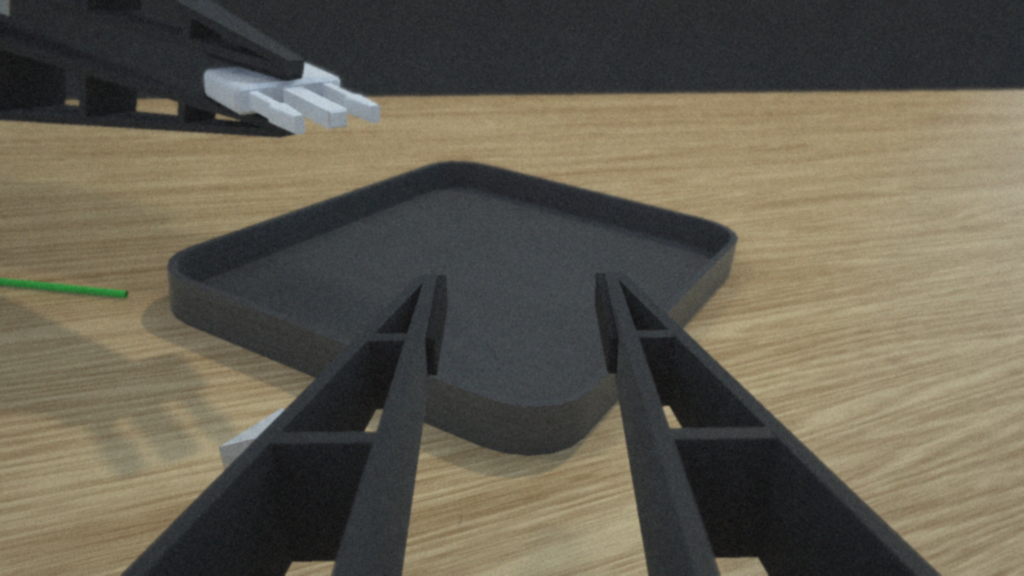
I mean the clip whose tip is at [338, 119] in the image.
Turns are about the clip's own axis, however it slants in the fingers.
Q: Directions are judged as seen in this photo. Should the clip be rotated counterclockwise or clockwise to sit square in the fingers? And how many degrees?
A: clockwise, 9.0°

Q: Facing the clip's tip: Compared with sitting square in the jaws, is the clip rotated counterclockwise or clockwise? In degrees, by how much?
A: counterclockwise, 9.0°

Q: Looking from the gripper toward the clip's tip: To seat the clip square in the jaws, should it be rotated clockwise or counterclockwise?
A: counterclockwise

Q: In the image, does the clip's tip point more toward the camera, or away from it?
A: toward

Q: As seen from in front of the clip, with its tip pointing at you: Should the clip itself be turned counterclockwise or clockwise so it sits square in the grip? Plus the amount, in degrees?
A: clockwise, 9.0°
